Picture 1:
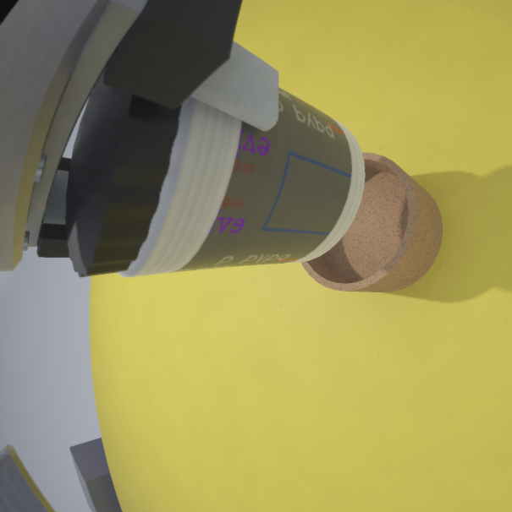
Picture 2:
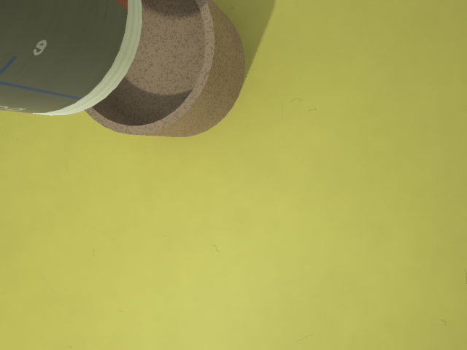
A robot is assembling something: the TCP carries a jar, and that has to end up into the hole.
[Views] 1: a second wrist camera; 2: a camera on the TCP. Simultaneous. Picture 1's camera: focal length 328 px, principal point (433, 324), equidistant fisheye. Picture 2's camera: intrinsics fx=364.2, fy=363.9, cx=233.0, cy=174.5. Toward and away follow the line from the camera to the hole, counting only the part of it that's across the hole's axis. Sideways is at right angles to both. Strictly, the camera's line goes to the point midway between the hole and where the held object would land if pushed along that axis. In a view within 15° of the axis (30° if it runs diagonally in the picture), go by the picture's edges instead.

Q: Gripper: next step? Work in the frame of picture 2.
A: Tilt the jar's tail end 2° down in the image and 6° away from the camera, pivoting on its leading end. Move the jar 2.6 mm up in the image and 6.3 mm towards the camera. Then guide it straight in.

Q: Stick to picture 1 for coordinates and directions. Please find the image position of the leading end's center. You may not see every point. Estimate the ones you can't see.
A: (301, 188)

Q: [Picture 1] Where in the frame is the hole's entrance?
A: (348, 219)

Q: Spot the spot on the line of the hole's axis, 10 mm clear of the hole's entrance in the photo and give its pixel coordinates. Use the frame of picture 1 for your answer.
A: (337, 214)

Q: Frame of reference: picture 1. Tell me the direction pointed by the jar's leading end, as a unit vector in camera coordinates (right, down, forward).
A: [0.28, -0.19, 0.94]

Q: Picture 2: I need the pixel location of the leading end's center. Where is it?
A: (57, 21)

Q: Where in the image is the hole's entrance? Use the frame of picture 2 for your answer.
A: (133, 48)

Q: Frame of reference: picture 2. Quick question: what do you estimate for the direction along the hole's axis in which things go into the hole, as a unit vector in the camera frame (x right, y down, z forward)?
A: [0.31, -0.07, 0.95]

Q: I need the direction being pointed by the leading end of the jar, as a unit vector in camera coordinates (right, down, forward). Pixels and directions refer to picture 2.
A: [0.19, -0.08, 0.98]

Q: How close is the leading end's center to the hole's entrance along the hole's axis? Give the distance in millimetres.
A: 36.5 mm

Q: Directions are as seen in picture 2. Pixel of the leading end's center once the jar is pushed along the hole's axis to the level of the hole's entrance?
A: (120, 48)

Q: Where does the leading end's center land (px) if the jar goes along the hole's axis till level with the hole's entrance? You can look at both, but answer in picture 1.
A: (346, 207)
